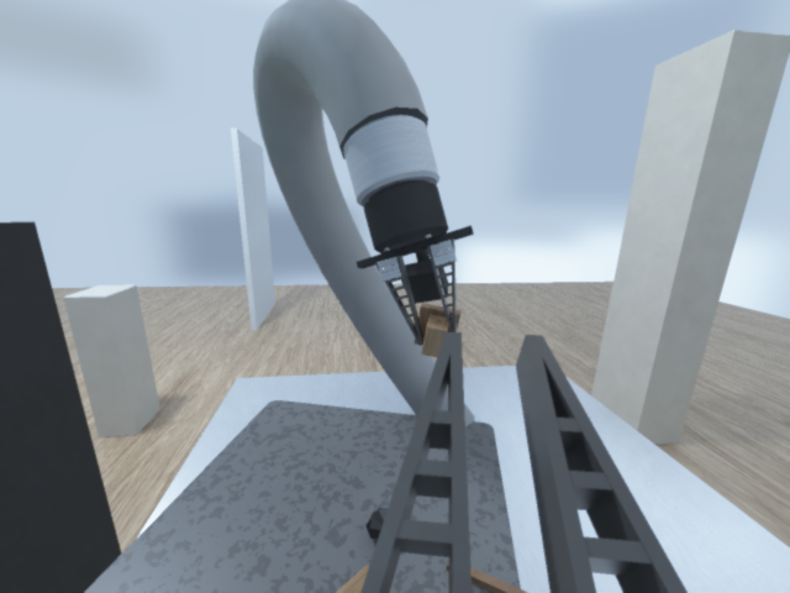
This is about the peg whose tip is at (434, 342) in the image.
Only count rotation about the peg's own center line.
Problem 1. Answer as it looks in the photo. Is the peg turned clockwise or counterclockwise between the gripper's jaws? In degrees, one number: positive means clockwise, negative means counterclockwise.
27
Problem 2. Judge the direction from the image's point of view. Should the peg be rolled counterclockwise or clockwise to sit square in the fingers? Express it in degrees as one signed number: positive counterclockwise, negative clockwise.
27
